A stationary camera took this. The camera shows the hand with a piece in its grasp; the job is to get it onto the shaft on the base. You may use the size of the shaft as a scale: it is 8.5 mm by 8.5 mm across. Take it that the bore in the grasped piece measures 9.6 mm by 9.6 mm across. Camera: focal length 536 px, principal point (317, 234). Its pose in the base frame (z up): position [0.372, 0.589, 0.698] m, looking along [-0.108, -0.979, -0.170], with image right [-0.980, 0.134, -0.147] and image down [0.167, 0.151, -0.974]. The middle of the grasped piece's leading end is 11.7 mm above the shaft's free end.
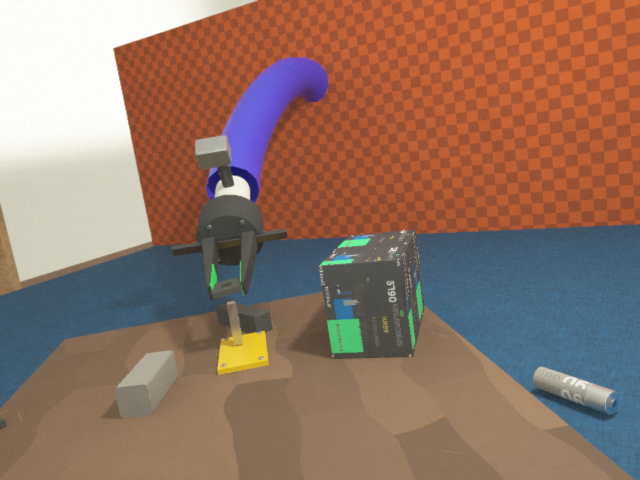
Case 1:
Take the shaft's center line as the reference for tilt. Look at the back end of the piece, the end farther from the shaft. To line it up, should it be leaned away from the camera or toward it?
Away
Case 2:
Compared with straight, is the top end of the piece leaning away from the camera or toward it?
Toward
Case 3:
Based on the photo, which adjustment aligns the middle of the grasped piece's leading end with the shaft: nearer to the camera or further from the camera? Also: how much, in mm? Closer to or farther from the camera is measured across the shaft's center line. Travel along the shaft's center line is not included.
Unclear from this view: somewhere between 2.0 mm nearer and 13.0 mm further. A closer look or another angle would help.
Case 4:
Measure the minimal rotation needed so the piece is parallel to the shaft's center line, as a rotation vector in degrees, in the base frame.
[5, -8, 0]
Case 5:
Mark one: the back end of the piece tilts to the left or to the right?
left
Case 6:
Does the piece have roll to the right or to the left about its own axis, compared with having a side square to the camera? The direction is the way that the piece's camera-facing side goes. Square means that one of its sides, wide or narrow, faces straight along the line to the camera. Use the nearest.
left
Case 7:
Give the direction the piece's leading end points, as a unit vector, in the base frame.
[-0.13, -0.09, -0.99]
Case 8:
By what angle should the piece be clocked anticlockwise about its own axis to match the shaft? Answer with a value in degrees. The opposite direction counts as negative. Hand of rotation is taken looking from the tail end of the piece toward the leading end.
5
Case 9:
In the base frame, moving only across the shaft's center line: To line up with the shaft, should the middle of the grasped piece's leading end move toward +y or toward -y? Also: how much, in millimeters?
Hard to tell from this view: somewhere between 12.0 mm -y and 3.0 mm +y. I'd look again from closer, or from another side.
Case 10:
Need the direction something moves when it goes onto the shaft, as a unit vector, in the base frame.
[0.00, 0.00, -1.00]
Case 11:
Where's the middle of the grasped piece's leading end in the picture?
(228, 290)
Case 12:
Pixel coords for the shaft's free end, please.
(230, 300)
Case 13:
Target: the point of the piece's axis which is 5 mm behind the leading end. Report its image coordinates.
(226, 285)
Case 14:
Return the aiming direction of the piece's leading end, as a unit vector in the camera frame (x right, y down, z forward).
[0.26, 0.93, 0.27]
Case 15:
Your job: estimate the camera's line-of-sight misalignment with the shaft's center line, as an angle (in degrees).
75
